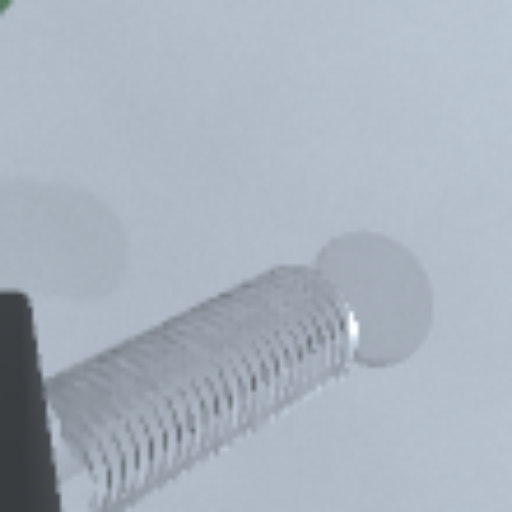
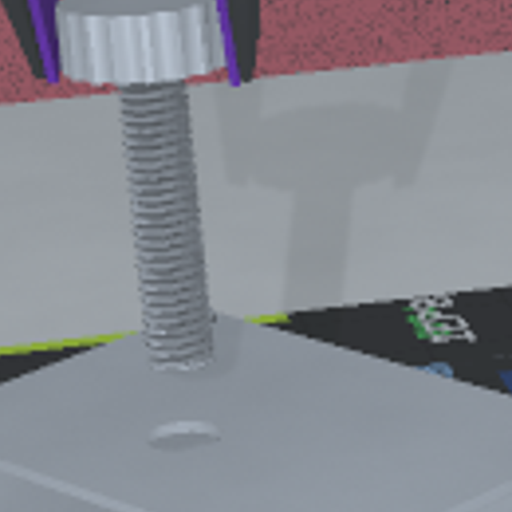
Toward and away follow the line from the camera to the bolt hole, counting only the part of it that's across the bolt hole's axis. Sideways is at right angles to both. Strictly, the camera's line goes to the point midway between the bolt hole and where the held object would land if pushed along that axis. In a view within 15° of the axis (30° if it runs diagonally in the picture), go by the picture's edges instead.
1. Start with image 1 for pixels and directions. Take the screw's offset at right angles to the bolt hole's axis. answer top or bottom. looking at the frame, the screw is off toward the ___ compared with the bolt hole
top
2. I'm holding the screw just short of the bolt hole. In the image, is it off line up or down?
up
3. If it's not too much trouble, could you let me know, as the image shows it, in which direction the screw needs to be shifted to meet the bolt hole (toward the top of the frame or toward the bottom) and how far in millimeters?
Toward the bottom of the frame, 0.9 mm
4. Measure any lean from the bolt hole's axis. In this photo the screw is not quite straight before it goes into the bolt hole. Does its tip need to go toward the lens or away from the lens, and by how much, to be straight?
Away from the lens, 2°
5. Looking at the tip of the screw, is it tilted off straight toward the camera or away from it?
Toward
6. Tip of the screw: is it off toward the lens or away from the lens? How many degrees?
Toward the lens, 2°
